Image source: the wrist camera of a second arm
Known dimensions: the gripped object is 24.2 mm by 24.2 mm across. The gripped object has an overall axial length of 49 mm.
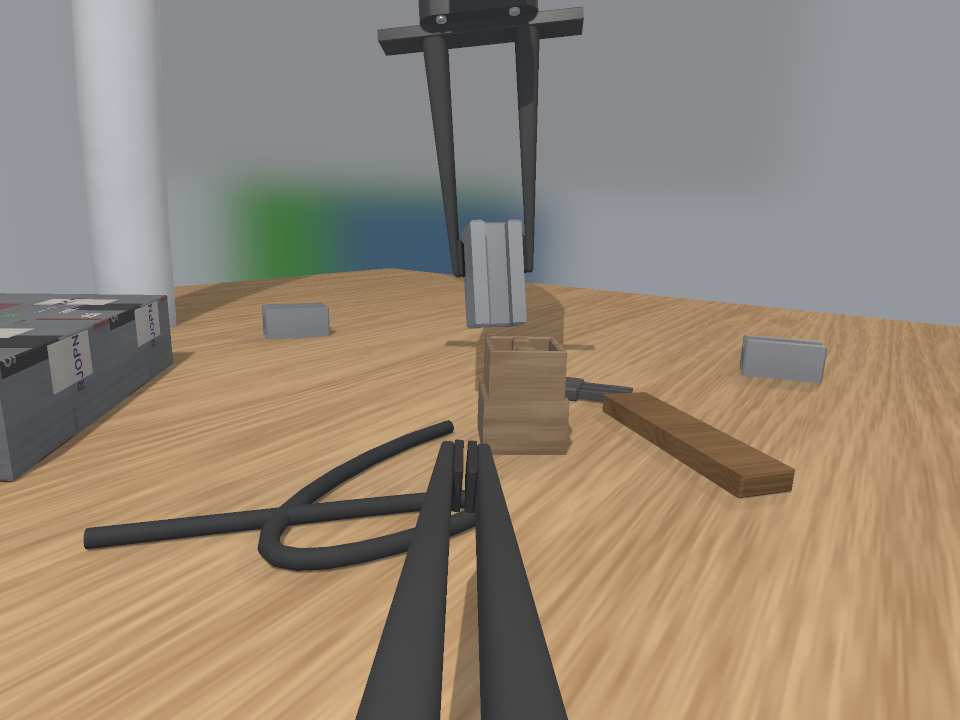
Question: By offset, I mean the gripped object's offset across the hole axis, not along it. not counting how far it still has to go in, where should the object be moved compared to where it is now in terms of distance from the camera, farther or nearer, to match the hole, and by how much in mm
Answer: nearer, 20.6 mm

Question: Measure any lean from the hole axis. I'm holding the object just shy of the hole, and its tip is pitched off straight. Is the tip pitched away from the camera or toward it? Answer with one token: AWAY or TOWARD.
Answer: TOWARD

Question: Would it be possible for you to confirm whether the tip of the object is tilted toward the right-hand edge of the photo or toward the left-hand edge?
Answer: It is tilted toward the right-hand edge.

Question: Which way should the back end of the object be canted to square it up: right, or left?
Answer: It should be canted right.

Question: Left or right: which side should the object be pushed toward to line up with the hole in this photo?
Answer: right

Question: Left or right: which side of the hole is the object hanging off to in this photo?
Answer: left

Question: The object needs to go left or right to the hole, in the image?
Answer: Right
